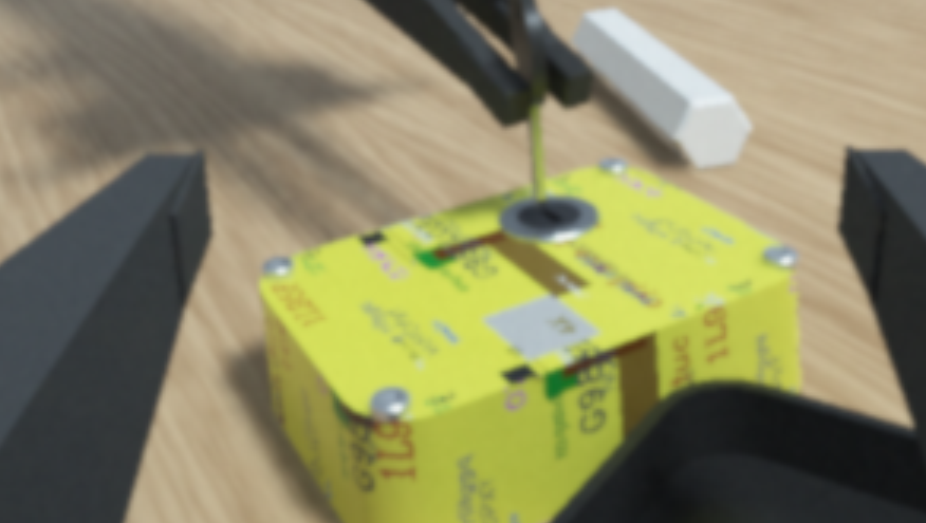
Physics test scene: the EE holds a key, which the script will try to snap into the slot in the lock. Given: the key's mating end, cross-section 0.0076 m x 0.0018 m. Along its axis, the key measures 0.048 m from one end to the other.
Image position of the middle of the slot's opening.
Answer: (549, 215)
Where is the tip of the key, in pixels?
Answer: (540, 204)
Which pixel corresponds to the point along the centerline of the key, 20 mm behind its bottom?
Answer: (533, 115)
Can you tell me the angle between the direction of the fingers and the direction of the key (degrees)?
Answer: 73°
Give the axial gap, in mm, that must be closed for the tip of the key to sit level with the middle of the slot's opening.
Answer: 3 mm
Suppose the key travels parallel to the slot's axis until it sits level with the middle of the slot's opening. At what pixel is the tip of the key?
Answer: (540, 216)
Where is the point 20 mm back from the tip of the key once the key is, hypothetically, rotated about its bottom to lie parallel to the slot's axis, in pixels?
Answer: (533, 112)
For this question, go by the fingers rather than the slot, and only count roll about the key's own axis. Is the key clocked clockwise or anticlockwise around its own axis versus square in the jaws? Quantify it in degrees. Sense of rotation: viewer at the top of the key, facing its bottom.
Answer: Hard to tell from this view: probably between 32° clockwise and 9° anticlockwise. I'd look again from closer, or from another side.
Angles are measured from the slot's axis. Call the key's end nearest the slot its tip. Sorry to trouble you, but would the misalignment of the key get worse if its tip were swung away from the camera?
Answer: Yes
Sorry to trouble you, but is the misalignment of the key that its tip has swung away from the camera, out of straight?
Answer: Yes
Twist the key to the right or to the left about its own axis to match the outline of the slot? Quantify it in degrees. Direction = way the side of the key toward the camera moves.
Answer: Can't tell exactly from this view: somewhere between 9° right and 50° right. A closer look or another angle would help.
